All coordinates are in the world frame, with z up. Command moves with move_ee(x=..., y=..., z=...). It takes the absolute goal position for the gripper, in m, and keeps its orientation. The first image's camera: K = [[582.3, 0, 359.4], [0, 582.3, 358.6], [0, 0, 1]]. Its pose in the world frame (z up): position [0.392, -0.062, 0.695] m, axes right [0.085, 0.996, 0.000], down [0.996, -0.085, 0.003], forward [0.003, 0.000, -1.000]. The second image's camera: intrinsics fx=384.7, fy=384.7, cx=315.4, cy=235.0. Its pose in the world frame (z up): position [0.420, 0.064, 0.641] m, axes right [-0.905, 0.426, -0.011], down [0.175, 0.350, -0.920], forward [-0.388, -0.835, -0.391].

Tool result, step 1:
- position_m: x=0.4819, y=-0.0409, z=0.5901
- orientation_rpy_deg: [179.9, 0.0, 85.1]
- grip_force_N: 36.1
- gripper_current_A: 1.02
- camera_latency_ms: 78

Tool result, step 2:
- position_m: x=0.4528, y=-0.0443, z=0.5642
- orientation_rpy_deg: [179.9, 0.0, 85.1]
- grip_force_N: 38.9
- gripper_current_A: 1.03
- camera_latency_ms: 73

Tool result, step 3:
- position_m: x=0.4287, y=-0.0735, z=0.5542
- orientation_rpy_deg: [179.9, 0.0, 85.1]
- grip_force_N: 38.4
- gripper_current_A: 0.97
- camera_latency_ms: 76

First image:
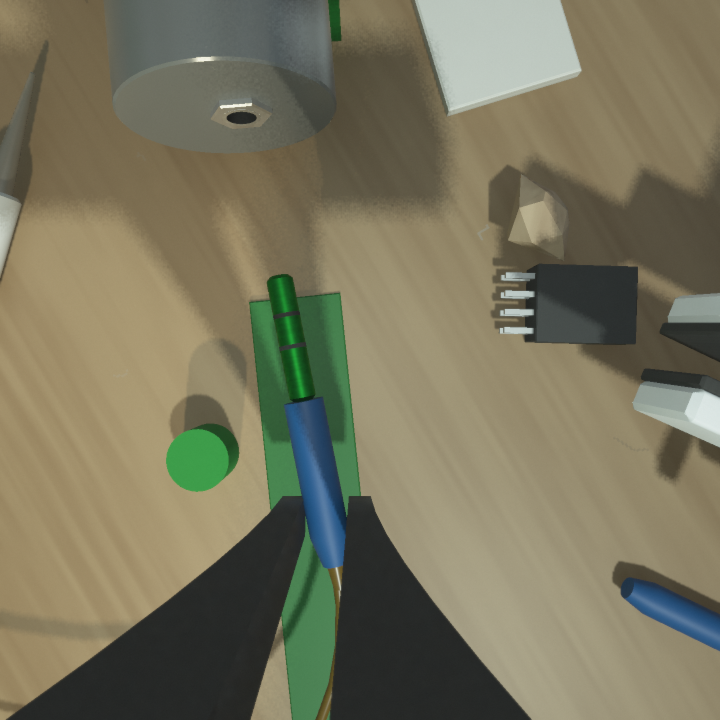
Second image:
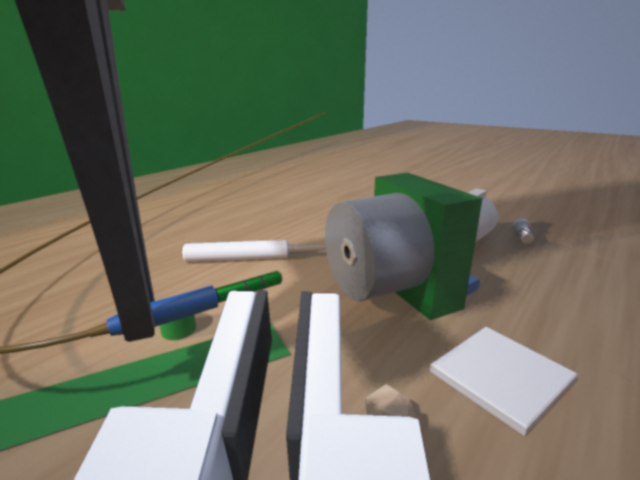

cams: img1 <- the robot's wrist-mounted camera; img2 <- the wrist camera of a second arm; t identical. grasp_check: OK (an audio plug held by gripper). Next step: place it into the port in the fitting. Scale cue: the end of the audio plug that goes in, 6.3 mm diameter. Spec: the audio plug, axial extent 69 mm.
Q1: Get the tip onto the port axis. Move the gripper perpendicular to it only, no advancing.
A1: move_ee(x=0.4287, y=-0.0787, z=0.5563)
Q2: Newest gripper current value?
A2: 0.97 A
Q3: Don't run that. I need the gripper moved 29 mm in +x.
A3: move_ee(x=0.4577, y=-0.0735, z=0.5542)
